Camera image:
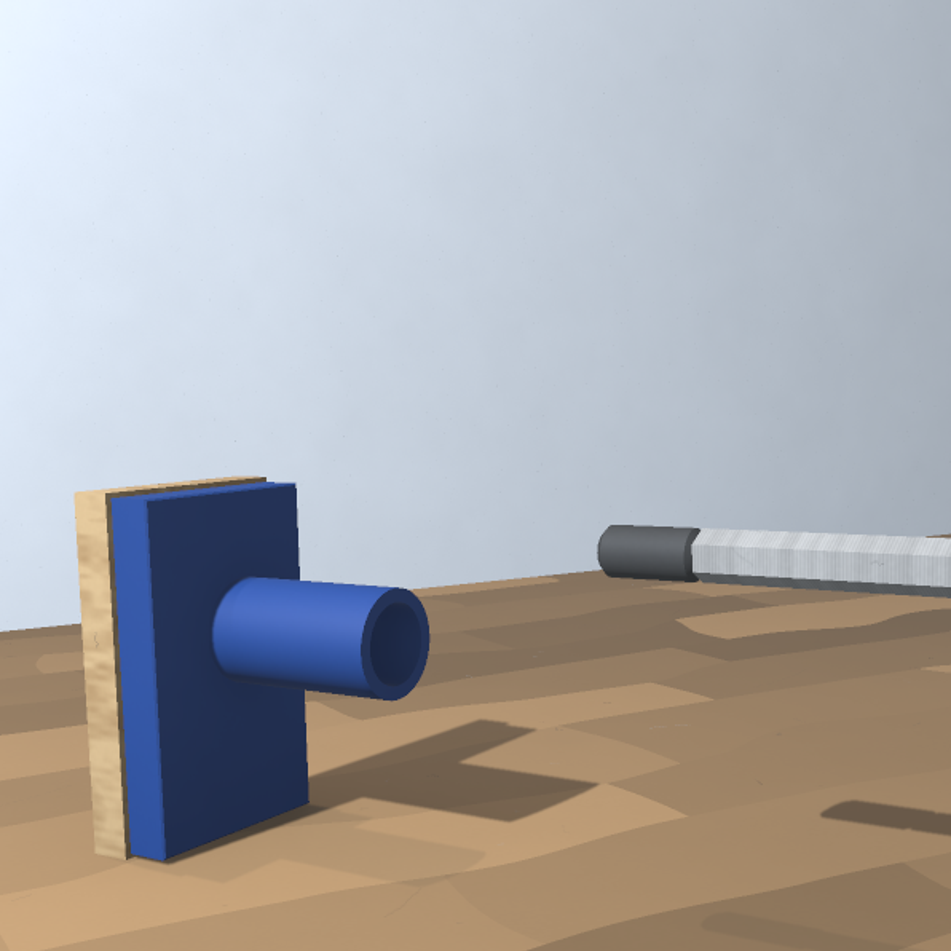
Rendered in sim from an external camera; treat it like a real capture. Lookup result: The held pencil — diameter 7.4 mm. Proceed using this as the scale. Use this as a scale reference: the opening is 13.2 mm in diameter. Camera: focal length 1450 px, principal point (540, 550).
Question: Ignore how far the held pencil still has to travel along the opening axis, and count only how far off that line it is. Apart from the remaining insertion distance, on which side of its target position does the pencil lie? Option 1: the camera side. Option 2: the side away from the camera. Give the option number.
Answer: 1
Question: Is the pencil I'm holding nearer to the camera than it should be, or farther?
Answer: It's nearer than it should be.
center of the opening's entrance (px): (396, 644)
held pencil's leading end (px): (606, 550)
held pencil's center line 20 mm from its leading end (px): (738, 557)
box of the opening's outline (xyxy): [370, 602, 421, 686]
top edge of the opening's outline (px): (399, 602)
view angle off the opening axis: 53°
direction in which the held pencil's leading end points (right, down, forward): [-0.85, -0.04, 0.52]
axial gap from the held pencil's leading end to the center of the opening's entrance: 37.7 mm
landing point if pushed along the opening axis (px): (392, 539)
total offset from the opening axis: 16.4 mm
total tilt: 0°
